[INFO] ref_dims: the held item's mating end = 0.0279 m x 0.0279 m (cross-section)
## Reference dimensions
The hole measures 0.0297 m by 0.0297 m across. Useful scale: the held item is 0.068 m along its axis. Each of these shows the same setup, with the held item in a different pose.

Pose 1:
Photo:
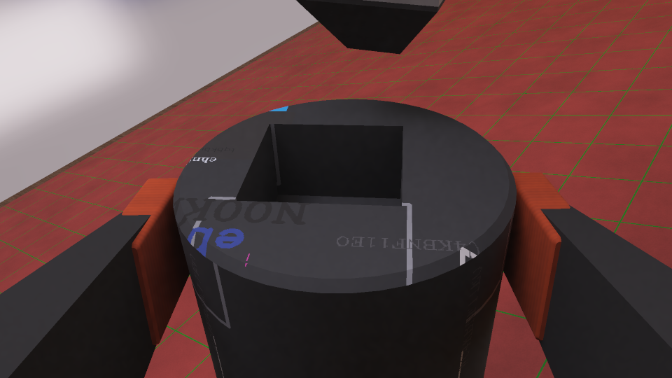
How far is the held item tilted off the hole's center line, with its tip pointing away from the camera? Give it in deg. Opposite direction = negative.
-0.1
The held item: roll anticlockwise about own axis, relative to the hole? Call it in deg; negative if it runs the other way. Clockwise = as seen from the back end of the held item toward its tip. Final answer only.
-12.9
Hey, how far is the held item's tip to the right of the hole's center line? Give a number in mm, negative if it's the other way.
12
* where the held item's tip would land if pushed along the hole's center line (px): (379, 104)
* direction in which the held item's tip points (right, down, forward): [0.00, 0.83, 0.56]

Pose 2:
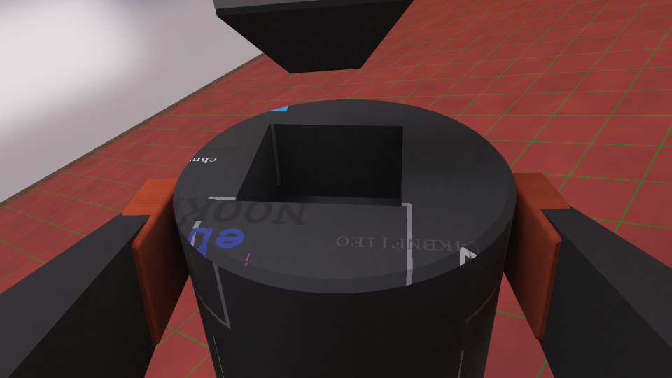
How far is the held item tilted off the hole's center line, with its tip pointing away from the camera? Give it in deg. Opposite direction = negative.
-4.9
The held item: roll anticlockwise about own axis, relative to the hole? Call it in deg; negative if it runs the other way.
4.8
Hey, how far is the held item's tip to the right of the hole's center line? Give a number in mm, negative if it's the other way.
1
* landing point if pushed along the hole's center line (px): (331, 164)
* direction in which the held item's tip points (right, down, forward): [0.09, 0.87, 0.49]

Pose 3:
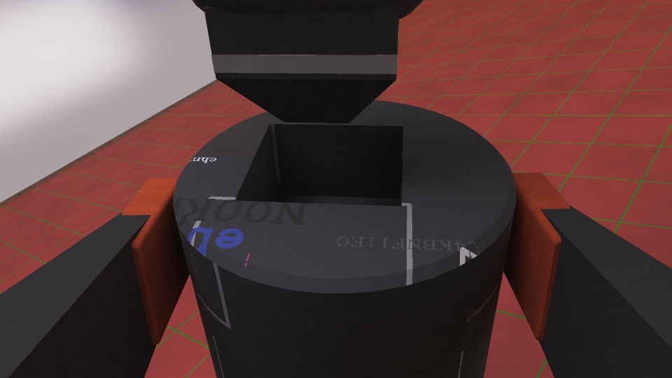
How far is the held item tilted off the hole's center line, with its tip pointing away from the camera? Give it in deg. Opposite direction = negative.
0.0
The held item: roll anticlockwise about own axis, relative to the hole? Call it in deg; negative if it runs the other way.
0.0
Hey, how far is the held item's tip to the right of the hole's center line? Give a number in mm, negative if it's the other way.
-1
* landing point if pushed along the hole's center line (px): (323, 160)
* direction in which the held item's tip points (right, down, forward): [0.04, 0.82, 0.56]

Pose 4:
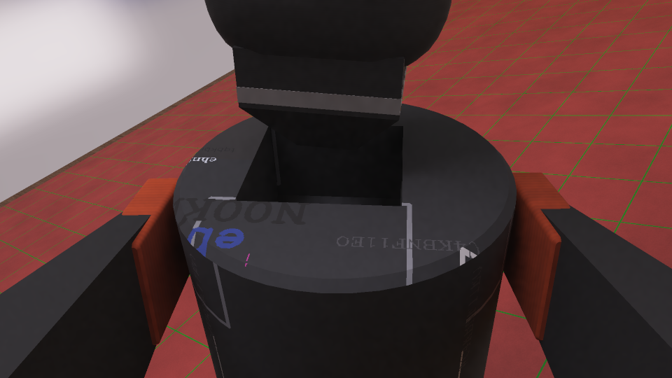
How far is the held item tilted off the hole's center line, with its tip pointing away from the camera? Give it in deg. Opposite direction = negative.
1.2
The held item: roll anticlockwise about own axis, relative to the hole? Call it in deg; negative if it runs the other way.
-3.1
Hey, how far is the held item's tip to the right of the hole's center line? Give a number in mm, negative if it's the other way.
1
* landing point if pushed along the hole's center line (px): (331, 144)
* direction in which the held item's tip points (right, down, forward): [0.00, 0.81, 0.58]

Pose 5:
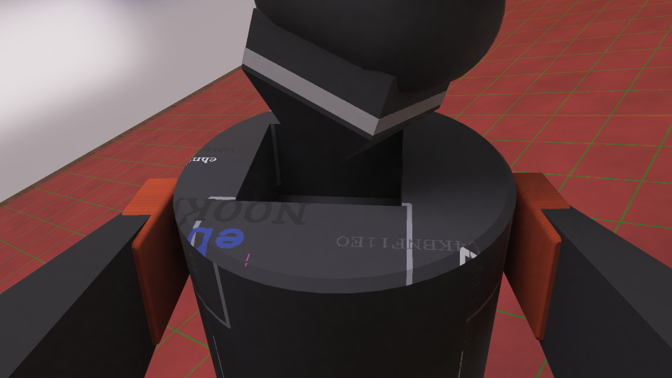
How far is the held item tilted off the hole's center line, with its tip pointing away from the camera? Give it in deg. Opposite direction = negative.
-1.8
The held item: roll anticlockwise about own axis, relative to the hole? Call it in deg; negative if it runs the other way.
-28.1
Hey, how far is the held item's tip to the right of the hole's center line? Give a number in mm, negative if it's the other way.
1
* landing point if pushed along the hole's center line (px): (330, 154)
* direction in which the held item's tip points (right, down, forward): [-0.28, 0.82, 0.51]

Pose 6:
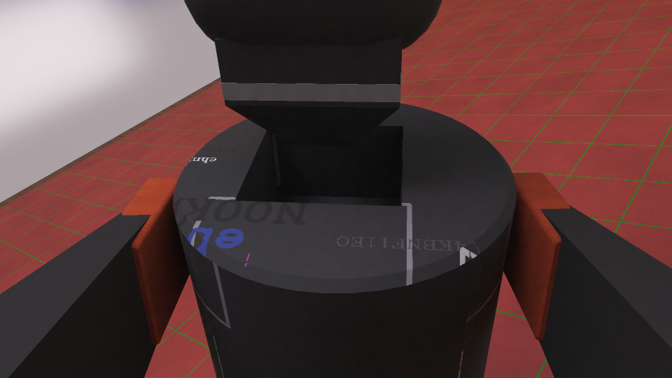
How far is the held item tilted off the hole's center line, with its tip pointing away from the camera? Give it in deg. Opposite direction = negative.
0.0
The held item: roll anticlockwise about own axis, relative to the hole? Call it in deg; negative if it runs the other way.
0.0
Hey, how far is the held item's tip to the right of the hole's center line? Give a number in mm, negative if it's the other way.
0
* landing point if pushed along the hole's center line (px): (327, 159)
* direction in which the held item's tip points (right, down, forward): [0.04, 0.82, 0.56]

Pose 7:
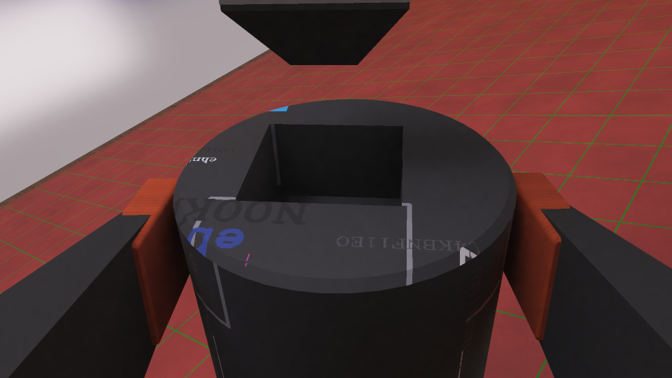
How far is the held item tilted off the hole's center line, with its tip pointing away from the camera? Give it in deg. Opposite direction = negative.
0.0
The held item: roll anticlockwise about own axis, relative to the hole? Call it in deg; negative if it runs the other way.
1.0
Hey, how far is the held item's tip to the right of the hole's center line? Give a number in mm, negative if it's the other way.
1
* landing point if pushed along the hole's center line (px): (332, 153)
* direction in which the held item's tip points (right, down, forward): [0.04, 0.82, 0.56]
